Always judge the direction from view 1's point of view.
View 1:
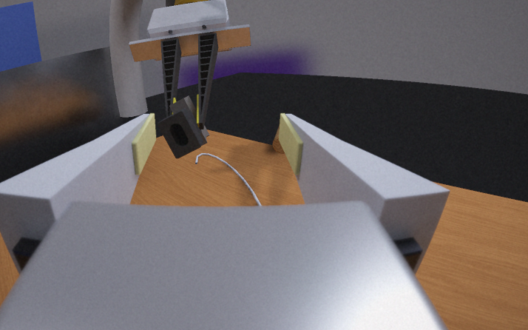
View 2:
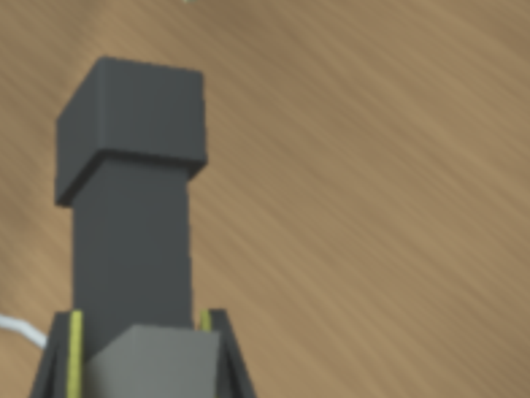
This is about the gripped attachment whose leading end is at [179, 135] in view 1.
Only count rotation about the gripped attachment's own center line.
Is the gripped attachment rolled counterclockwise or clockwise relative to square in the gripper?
Counterclockwise
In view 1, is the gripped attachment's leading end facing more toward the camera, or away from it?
Toward
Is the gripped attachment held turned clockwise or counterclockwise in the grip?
Counterclockwise
